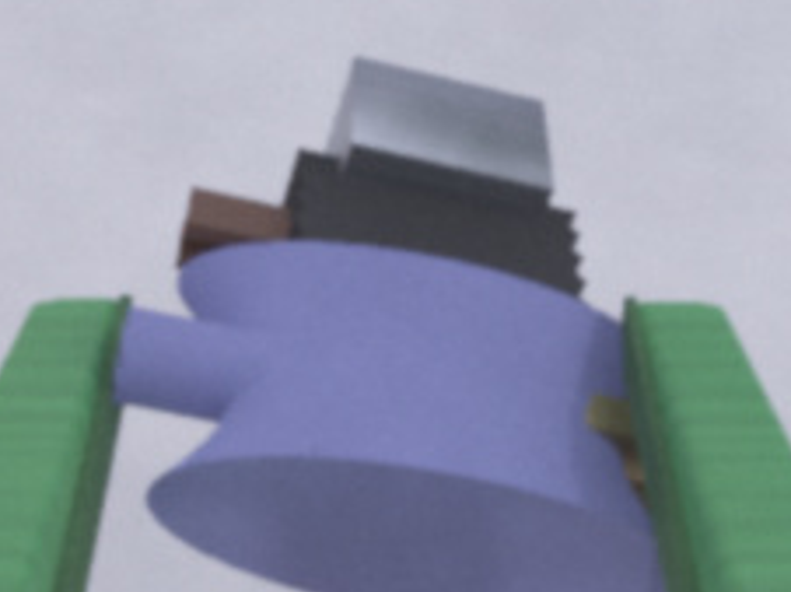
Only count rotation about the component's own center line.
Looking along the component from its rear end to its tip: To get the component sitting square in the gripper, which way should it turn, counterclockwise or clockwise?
Counterclockwise

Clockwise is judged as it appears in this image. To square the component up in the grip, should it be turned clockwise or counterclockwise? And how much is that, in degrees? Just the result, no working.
Counterclockwise, 15 deg
